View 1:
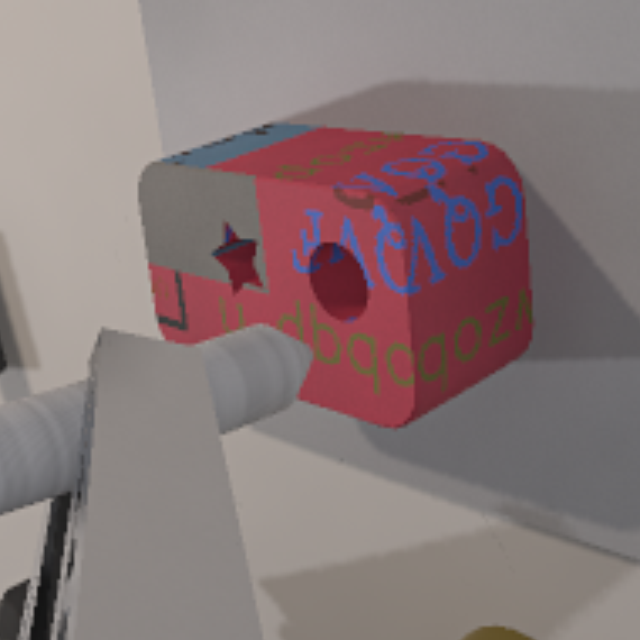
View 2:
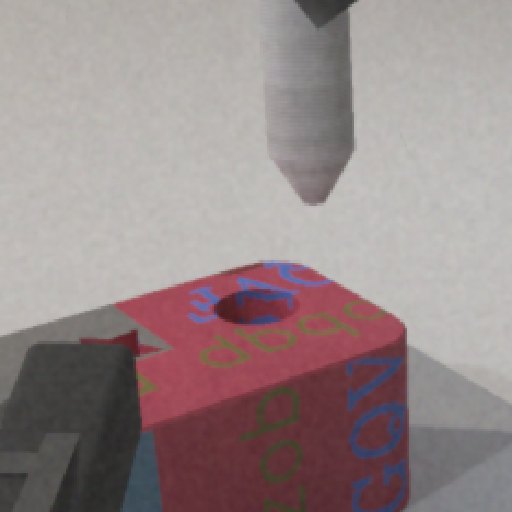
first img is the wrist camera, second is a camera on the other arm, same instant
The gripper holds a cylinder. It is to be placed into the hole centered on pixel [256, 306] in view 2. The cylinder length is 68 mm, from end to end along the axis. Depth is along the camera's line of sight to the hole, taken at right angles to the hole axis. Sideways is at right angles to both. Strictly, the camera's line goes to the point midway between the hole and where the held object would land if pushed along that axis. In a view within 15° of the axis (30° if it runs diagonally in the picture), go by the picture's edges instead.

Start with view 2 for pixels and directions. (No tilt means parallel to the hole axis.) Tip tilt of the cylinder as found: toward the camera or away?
As found, the tip is tilted 7° toward the camera.

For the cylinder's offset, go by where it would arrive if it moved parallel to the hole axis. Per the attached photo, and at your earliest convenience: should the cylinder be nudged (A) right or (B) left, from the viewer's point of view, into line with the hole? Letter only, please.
B

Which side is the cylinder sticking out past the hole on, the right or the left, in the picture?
right

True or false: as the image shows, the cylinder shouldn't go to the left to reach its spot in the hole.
False
